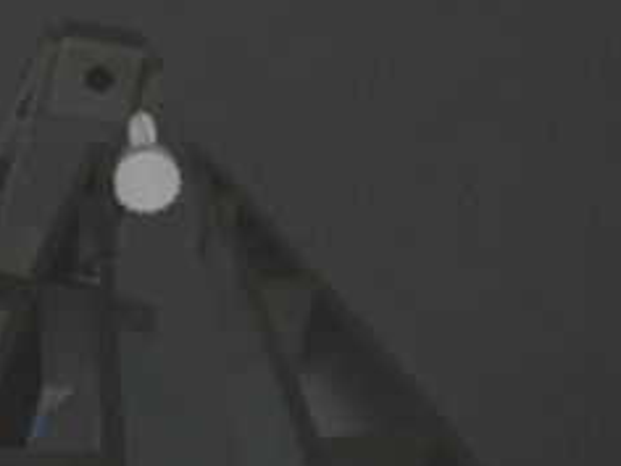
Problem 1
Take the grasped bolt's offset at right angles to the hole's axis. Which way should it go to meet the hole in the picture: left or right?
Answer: Left
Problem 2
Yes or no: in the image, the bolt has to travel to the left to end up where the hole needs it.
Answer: Yes
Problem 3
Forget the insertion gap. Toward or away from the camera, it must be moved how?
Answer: Toward the camera
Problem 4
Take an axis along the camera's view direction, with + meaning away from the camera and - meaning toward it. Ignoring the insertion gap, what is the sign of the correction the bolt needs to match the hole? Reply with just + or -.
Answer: -
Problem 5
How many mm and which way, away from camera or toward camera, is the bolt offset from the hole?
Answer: 10.3 mm away from the camera.
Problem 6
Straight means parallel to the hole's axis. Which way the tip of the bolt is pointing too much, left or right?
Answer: It points too much to the right.
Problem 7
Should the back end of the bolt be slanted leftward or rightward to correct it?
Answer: It should be slanted rightward.
